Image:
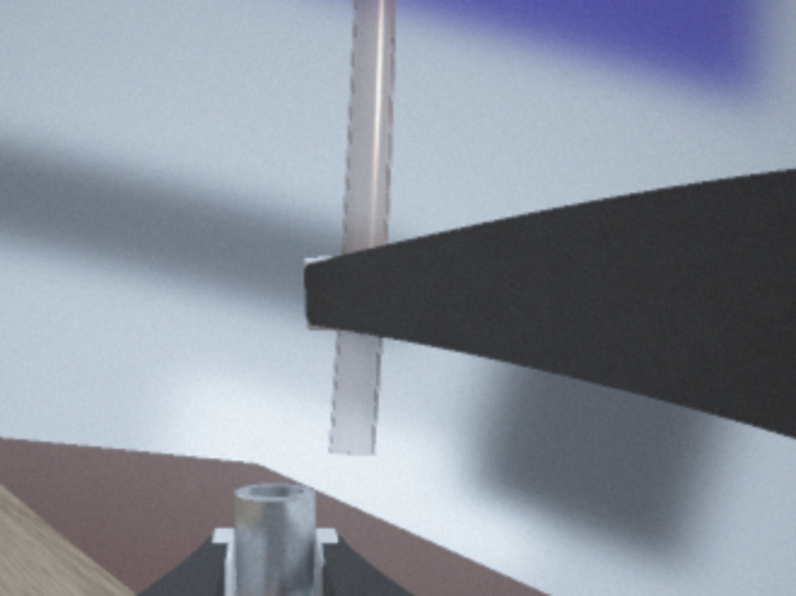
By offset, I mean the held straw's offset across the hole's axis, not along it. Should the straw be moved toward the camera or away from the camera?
away from the camera

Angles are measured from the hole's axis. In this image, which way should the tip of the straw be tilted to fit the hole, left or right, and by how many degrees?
Right, 3 degrees

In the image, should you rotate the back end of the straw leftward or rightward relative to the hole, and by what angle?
Leftward, 3°

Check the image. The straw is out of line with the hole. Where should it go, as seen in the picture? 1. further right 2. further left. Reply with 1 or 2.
2

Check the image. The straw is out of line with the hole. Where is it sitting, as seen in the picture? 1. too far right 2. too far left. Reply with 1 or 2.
1

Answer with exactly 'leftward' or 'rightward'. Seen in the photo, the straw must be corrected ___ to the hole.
leftward

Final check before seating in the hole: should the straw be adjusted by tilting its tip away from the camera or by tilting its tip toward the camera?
It should be adjusted by tilting its tip 5° away from the camera.

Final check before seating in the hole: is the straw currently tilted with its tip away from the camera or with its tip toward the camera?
It is tilted with its tip 5° toward the camera.

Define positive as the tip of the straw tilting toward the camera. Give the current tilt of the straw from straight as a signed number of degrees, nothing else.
5
